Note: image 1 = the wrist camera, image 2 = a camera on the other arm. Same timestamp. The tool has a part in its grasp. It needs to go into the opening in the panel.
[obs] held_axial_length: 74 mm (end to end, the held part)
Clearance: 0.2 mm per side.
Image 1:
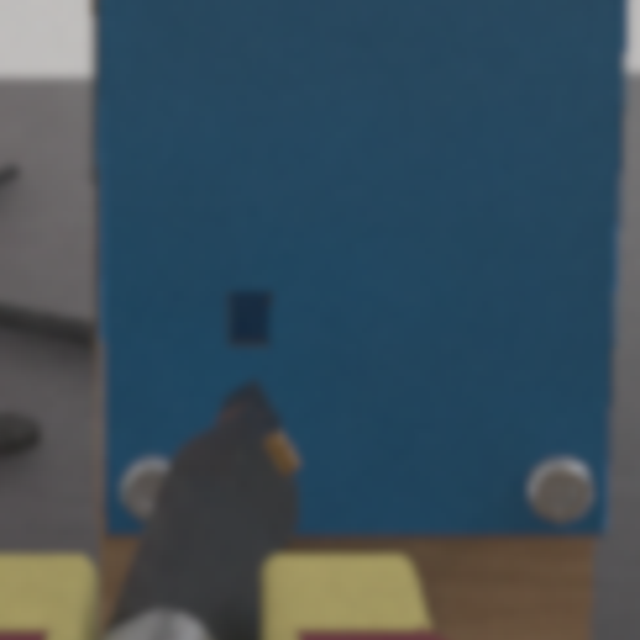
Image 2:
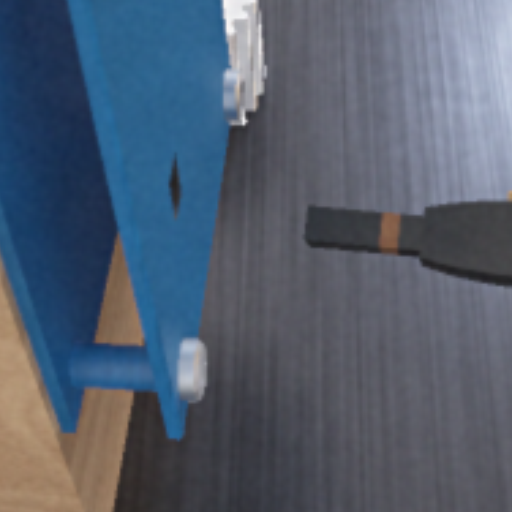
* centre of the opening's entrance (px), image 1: [249, 317]
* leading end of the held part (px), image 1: [253, 408]
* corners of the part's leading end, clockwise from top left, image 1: [224, 395], [256, 377], [282, 421], [251, 438]
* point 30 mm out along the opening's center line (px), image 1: [253, 394]
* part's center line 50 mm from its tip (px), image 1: [200, 614]
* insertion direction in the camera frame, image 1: [0.00, -0.20, 0.98]
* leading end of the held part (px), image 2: [308, 226]
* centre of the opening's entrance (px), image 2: [175, 187]
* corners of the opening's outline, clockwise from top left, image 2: [175, 155], [181, 191], [176, 220], [169, 184]
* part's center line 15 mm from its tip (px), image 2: [451, 239]
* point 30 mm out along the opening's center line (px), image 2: [469, 193]
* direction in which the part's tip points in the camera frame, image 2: [-0.98, -0.08, 0.16]
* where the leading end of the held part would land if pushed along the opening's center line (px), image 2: [182, 223]
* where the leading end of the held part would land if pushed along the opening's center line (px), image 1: [252, 373]
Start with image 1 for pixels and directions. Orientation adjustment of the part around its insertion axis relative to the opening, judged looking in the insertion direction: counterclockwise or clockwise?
clockwise
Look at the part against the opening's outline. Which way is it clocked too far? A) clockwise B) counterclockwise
B
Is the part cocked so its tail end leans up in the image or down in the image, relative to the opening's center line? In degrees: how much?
down, 1°
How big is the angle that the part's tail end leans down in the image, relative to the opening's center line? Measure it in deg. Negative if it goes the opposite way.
+1
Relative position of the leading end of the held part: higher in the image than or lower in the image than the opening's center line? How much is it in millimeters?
lower, 5.9 mm
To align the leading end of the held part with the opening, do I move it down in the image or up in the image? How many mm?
up, 5.9 mm
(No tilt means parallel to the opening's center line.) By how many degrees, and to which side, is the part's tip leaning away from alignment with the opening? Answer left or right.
5 degrees, right
